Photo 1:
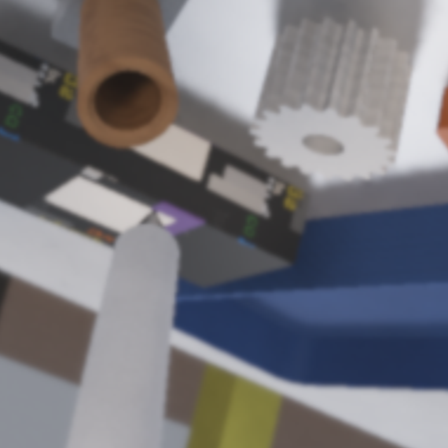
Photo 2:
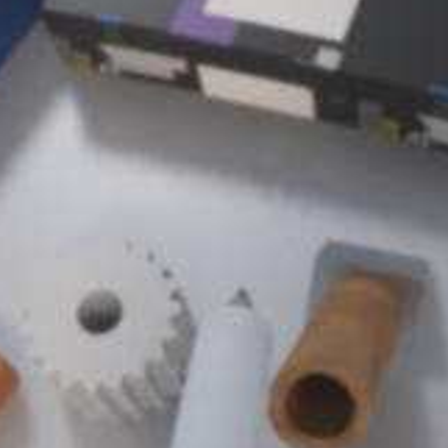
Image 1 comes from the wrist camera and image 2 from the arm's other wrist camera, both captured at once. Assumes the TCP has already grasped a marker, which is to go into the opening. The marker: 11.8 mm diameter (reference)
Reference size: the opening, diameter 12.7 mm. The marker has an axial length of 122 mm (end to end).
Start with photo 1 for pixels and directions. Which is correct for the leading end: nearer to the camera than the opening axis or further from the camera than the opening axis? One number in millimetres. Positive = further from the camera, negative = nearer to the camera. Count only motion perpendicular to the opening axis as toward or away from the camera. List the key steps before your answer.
Photo 1: leading end at (153, 212), opening at (127, 103)
Photo 2: leading end at (242, 291), opening at (317, 409)
Let g be the gap along the axis, d the offset away from photo 1's camera, and s the offset to the right in photo 1
s ≈ 2.6 mm
In photo 1 it looks 22.0 mm out along the axis: 0.44 g + 0.9 d - 0.02 s = 22.0
In photo 2 it looks -12.6 mm out along the axis: 0.44 g - 0.6 d + 0.67 s = -12.6
Solving: g = 0.5 mm, d = 24.3 mm
Answer: 24.3
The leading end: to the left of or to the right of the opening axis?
Right
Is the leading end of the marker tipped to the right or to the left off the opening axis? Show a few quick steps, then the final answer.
Leading end at (153, 212)
50 mm back along its center line: (130, 344)
If it were straight, that would be at (176, 386)
The difference has a component of 39.9 px to the left
At about 6.54 px/mm, that's 39.9 / 6.54 = 6.1 mm
Its tail end leans asin(6.1 / 50) = 7° that way, so its leading end points to the right
Answer: Right
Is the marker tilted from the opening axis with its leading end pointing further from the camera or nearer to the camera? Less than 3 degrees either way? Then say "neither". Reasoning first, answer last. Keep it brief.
If it were straight, the marker would be seen about 33° from end-on
It's seen about 24° from end-on
Its tail end leans 33 - 24 = 9° nearer to the camera, so its leading end points further from the camera
Answer: Further
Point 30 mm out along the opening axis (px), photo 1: (135, 186)
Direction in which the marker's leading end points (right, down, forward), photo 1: [-0.04, -0.54, 0.84]
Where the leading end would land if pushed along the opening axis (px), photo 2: (243, 290)
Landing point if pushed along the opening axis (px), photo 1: (153, 211)
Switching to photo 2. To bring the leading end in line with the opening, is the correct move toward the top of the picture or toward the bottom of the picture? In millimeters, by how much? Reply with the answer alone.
21.1 mm down
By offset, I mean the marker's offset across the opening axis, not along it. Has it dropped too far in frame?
No
